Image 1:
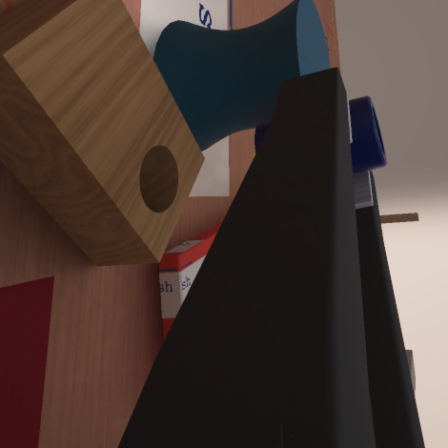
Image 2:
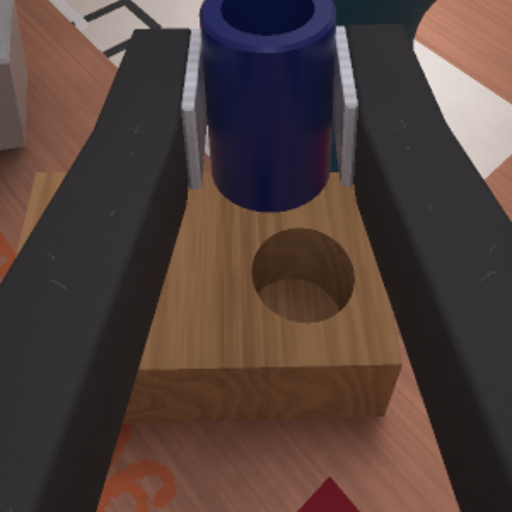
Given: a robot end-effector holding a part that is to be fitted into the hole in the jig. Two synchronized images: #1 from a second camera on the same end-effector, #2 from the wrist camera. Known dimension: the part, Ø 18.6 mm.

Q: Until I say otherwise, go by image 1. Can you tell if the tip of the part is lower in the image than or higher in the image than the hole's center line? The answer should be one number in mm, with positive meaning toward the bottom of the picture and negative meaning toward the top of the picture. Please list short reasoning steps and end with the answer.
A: Leading end at [268, 156], hole at [160, 178]
Gap along the axis ≈ 37.9 mm
Pushed straight in, it lands at [139, 169]
Its miss has a component of 11.1 px toward the top of the picture
Scale that way ≈ 3.51 px/mm
Offset = 11.1 / 3.51 = 3.2 mm
Final answer: -3.2

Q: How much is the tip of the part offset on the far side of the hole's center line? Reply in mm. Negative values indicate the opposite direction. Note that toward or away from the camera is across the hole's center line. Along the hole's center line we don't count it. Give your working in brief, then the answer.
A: Image 1: leading end at [268, 156], hole at [160, 178]
Image 2: leading end at [270, 165], hole at [303, 272]
Let g be the gap along the axis, d the offset away from image 1's camera, and s the offset downward in image 1
s ≈ -3.2 mm
In image 1 it looks 26.4 mm out along the axis: 0.84 g + 0.54 d + 0.01 s = 26.4
In image 2 it looks -7.7 mm across the axis (right is positive): 0.51 d + 0.86 s = -7.7
Solving: g = 37.7 mm, d = -9.7 mm
Final answer: -9.7

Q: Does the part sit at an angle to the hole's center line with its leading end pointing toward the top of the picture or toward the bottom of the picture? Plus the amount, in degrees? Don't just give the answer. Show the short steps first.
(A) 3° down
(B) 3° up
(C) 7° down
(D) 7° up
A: Leading end at [268, 156]
20 mm back along its center line: [341, 139]
If it were straight, that would be at [343, 148]
The difference has a component of 9.5 px toward the top of the picture
At about 3.95 px/mm, that's 9.5 / 3.95 = 2.4 mm
Its tail end leans asin(2.4 / 20) = 7° that way, so its leading end points toward the bottom of the picture
Final answer: C
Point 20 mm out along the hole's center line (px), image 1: [222, 172]
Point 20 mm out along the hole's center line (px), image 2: [313, 209]
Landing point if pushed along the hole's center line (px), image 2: [257, 297]

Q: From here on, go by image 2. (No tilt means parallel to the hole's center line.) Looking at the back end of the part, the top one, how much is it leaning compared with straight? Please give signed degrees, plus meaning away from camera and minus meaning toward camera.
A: +5°

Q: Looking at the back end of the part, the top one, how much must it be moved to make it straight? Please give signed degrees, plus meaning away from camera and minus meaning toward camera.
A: -5°

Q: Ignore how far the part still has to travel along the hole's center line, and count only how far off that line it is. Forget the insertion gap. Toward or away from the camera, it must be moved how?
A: Away from the camera

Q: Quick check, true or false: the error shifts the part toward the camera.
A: True
